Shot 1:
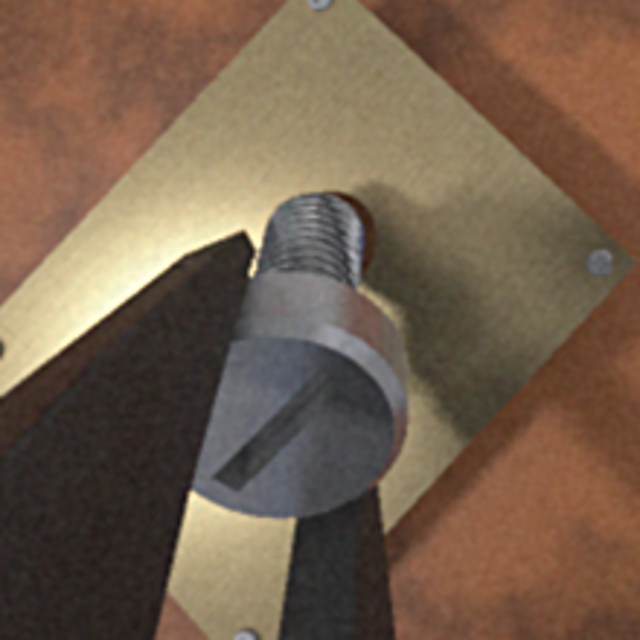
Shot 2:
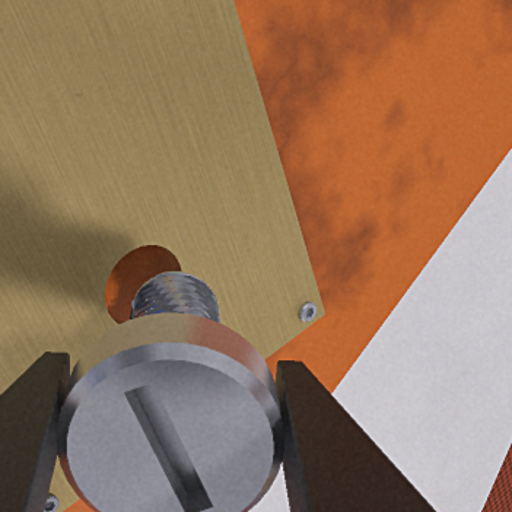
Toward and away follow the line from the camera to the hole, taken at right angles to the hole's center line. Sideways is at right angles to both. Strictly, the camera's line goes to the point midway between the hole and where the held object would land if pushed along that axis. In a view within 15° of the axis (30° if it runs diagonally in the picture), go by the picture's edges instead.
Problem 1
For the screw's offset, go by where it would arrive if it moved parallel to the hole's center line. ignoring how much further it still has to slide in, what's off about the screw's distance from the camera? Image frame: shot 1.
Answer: it's too close
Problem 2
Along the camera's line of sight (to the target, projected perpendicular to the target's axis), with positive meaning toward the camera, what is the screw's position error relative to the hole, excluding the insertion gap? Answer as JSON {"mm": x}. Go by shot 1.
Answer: {"mm": 0.6}
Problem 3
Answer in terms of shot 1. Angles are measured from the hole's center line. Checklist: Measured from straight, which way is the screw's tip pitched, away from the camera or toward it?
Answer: The tip is pitched 13° away from the camera.
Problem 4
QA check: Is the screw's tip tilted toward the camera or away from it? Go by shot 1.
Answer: The tip is tilted 13° away from the camera.
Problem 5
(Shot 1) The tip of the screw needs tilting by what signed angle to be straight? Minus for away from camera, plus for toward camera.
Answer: +13°
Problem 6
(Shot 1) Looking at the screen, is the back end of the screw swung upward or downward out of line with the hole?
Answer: downward
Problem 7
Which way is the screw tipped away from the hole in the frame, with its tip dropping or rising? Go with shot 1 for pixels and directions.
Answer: rising
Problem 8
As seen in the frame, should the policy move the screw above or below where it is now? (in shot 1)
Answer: Below
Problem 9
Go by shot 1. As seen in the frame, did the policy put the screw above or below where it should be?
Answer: Above
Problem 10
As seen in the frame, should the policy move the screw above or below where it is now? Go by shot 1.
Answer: Below
